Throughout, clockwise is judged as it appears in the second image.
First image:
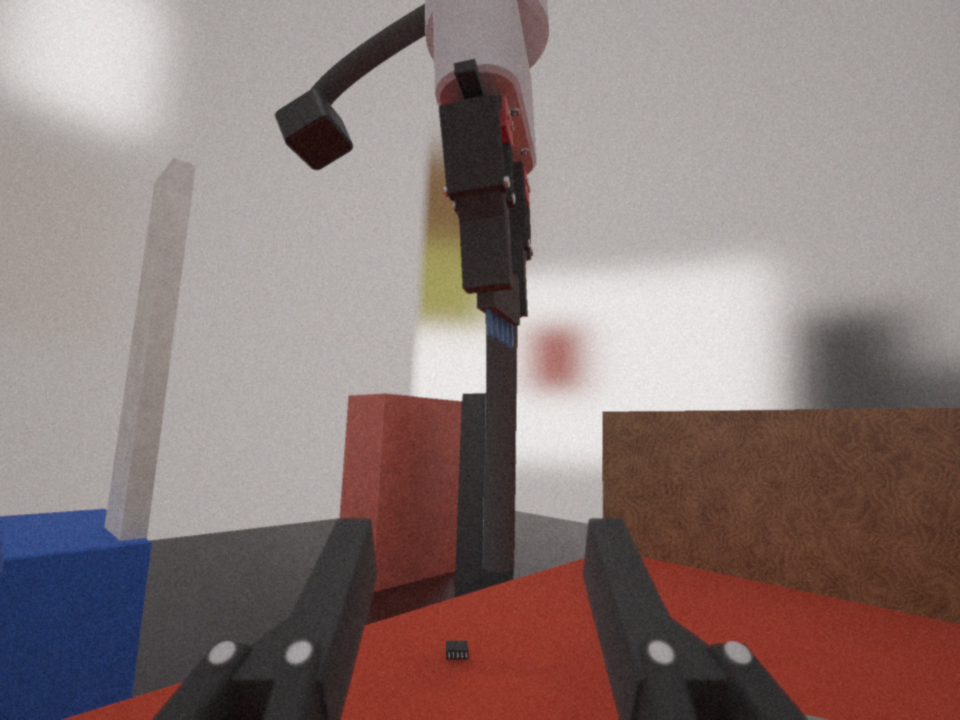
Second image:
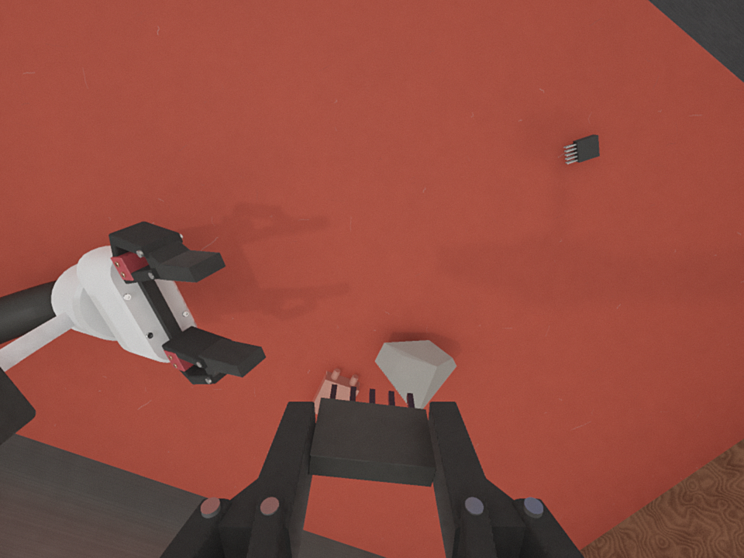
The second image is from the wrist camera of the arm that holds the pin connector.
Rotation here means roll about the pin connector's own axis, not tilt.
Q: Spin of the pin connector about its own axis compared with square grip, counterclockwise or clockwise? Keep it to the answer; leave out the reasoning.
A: Clockwise

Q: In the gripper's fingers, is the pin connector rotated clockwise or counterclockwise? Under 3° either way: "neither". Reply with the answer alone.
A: Clockwise
